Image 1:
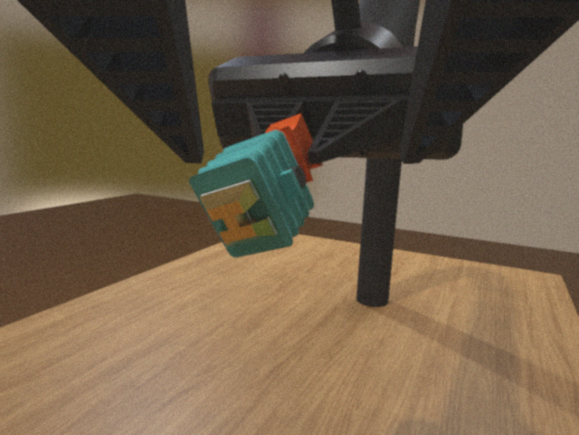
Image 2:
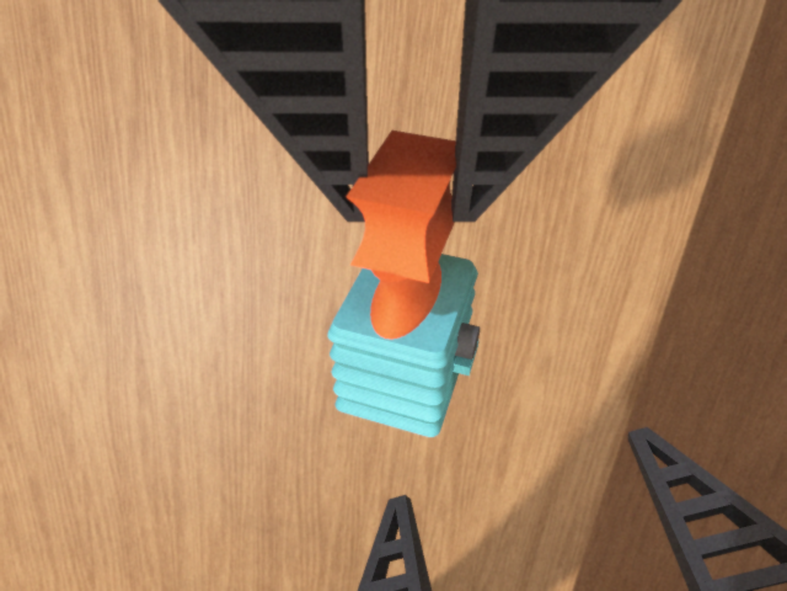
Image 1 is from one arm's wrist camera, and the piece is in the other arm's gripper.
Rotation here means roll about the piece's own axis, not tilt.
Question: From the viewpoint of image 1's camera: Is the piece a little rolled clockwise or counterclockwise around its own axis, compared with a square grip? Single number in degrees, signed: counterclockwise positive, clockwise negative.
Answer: 18.6
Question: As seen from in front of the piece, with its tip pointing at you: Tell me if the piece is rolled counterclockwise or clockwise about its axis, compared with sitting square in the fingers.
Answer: counterclockwise
